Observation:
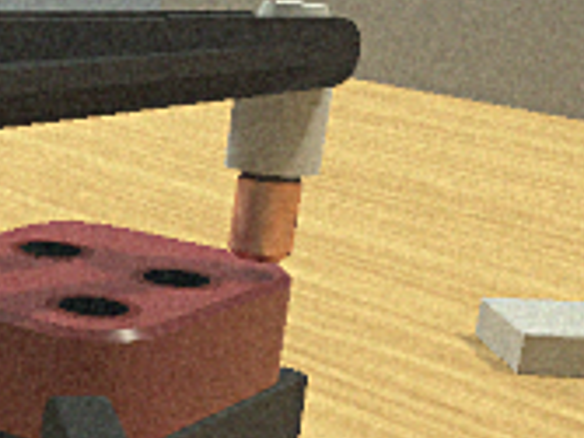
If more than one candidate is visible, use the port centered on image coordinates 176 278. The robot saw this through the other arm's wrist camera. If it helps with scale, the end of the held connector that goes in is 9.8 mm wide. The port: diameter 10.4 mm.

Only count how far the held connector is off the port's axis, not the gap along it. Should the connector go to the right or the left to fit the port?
It should go to the left.
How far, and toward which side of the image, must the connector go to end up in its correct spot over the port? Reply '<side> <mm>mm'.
left 11.9mm
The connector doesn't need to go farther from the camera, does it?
No, it doesn't.
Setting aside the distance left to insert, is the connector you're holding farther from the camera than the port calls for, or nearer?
Farther
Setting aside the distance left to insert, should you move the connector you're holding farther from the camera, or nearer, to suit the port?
Nearer
